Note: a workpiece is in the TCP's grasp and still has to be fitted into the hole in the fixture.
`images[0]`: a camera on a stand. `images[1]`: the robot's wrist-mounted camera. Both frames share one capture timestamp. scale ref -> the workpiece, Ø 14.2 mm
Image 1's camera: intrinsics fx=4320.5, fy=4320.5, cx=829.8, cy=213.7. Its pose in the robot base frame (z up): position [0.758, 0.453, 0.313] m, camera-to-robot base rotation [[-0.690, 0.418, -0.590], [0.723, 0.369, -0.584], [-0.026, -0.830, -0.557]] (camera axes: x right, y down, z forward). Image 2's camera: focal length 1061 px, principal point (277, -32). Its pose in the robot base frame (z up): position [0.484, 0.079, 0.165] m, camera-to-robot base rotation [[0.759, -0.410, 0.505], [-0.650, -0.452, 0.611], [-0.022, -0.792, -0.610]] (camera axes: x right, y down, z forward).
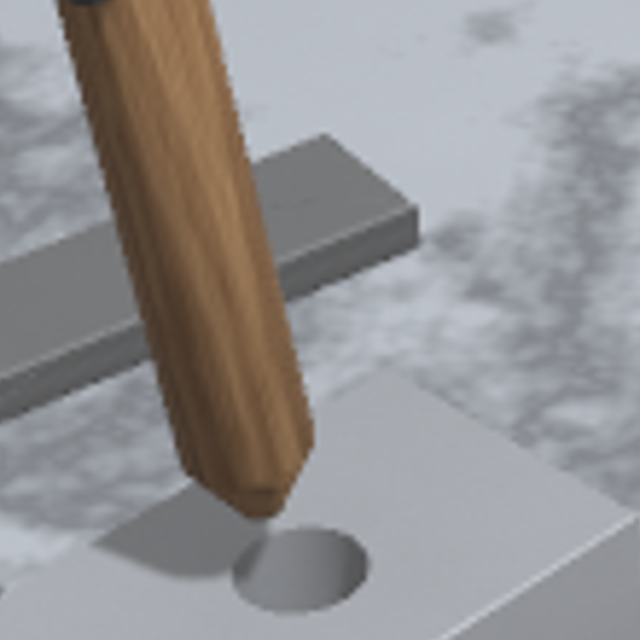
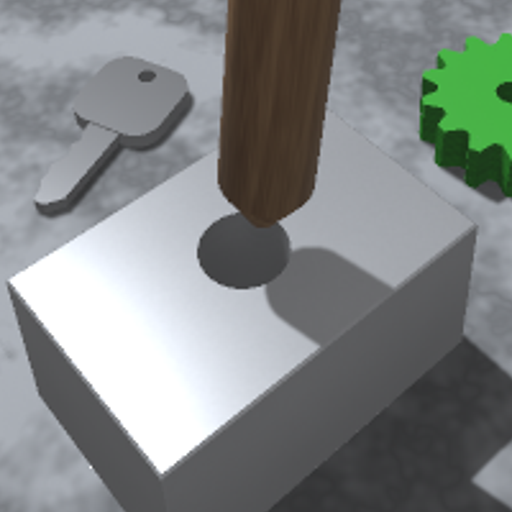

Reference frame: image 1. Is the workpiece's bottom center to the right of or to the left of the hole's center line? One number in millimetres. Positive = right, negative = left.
-3.0
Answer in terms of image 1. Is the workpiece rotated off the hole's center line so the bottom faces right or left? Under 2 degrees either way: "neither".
Right
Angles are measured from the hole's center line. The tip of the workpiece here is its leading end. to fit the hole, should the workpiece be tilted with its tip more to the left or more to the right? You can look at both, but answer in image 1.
left
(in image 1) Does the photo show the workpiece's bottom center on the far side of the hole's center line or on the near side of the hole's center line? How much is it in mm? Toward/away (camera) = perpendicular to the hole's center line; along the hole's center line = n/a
0.7 mm to the far side
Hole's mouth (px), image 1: (300, 569)
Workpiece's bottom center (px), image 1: (263, 508)
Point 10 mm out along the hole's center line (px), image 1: (291, 493)
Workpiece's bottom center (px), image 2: (262, 217)
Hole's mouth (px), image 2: (244, 249)
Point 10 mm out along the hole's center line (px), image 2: (241, 206)
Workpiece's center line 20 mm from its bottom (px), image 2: (272, 121)
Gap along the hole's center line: 8.0 mm
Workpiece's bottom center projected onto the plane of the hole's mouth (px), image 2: (264, 251)
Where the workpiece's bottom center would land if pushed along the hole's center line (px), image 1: (271, 569)
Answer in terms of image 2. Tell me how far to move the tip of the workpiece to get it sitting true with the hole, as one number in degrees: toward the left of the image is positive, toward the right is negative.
-6°
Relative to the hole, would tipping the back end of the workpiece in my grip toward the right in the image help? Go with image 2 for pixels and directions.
No
